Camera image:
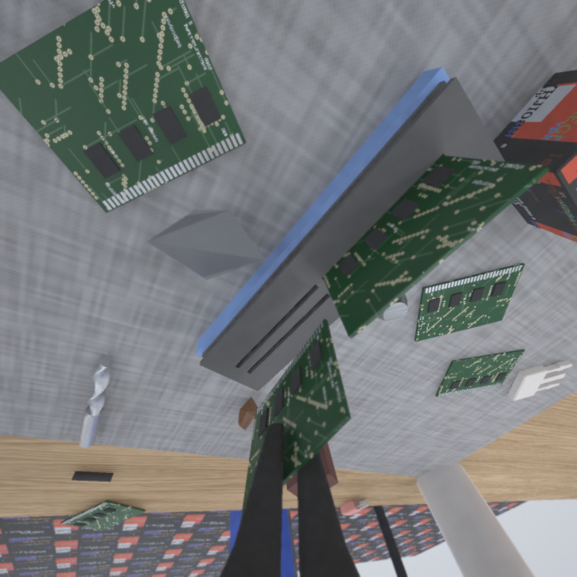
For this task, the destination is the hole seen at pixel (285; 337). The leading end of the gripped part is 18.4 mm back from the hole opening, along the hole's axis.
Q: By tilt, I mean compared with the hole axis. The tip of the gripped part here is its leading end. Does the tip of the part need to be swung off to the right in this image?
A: No.
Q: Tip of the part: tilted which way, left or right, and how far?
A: 5.0° to the right
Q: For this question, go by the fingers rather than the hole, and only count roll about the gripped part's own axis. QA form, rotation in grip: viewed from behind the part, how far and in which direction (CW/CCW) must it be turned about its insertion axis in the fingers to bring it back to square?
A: 29.7° CCW
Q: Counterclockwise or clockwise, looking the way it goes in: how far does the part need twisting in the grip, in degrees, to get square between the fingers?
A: counterclockwise, 29.7 degrees
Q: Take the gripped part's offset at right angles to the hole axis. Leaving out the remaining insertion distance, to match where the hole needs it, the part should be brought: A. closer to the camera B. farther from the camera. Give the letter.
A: A
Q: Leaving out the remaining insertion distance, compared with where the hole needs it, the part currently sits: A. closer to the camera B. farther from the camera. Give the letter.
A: B
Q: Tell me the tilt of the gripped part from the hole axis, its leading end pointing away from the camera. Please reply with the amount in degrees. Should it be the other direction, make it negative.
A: 5.2
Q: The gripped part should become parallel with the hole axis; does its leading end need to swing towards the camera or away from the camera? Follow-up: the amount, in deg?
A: Towards, 5.2°
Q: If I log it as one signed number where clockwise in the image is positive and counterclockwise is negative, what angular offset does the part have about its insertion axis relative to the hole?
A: -10.5°
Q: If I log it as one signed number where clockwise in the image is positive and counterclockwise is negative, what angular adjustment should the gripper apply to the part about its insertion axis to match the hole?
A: 10.5°
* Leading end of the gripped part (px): (287, 369)
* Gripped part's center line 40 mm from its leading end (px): (286, 459)
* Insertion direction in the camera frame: [-0.09, -0.53, 0.84]
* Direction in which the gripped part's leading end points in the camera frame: [0.00, -0.46, 0.89]
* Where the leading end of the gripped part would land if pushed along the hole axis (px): (284, 342)
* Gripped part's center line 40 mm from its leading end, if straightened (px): (298, 464)
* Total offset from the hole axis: 3.7 mm
